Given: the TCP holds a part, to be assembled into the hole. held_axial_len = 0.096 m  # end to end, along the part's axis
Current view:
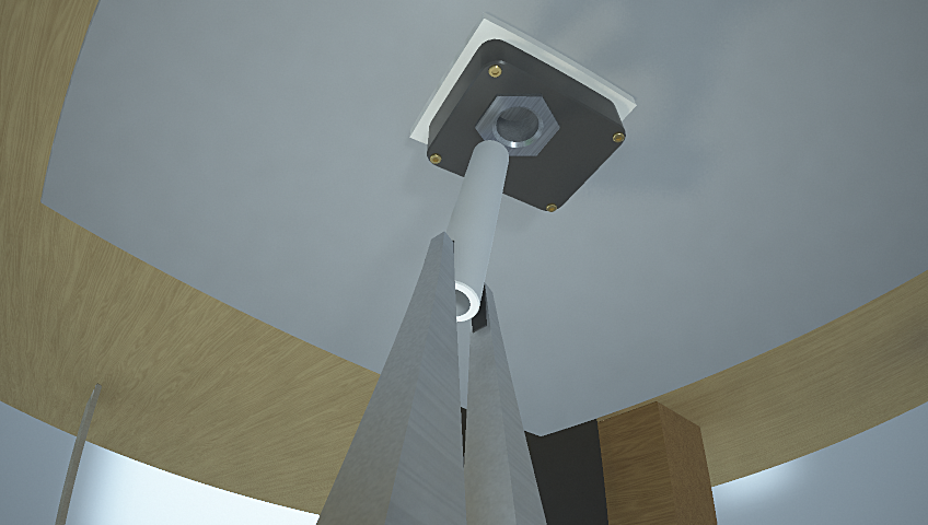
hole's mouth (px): (517, 127)
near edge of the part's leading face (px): (489, 140)
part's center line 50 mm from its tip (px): (474, 216)
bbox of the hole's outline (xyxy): [496, 109, 539, 144]
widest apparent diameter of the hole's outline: 43 px
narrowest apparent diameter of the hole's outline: 34 px
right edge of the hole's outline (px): (539, 125)
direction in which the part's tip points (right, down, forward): [0.16, -0.61, 0.78]
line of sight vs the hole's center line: 36°
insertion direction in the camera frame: [0.00, -0.78, 0.62]
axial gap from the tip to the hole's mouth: 14.1 mm
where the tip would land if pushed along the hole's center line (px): (489, 137)
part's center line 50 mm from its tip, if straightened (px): (495, 241)
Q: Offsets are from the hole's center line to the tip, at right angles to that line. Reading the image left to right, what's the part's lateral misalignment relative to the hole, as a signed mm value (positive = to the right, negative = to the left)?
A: -13.5 mm
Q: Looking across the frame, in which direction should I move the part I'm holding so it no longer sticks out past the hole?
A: To the right.
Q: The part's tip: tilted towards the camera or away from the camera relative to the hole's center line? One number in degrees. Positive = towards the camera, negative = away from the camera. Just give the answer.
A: -14
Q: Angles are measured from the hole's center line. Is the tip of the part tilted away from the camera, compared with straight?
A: Yes
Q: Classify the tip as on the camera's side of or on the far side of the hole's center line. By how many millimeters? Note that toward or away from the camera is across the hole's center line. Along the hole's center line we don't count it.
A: far side, 4.5 mm
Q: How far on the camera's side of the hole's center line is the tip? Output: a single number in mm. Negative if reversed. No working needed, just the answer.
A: -4.5
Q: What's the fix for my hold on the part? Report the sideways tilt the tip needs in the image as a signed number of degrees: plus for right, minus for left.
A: -7°
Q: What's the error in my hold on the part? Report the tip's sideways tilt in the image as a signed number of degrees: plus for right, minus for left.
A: 7°
